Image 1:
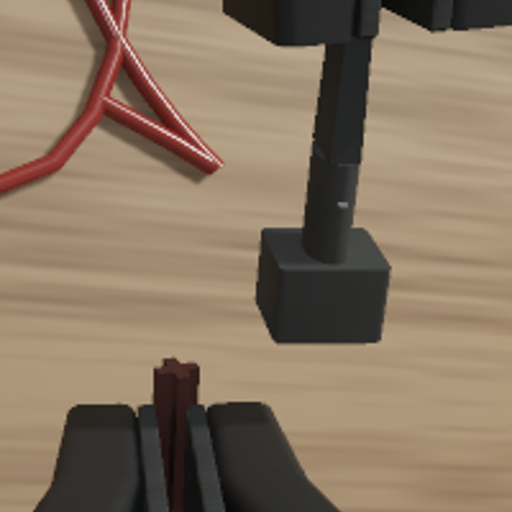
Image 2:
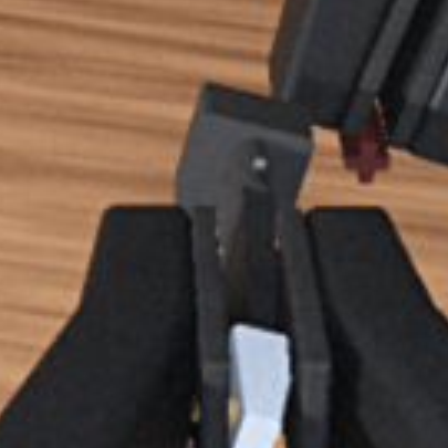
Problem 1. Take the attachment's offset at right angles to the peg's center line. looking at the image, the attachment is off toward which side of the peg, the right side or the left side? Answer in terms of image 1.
the right side
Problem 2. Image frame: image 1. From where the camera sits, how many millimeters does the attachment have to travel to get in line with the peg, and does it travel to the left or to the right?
16.5 mm, to the left
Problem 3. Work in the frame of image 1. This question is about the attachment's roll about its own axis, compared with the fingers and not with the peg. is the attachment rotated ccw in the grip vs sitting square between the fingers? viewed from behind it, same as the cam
no
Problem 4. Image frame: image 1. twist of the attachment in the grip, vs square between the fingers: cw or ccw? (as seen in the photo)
cw
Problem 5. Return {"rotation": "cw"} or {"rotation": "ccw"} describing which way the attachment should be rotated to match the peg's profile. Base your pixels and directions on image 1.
{"rotation": "ccw"}
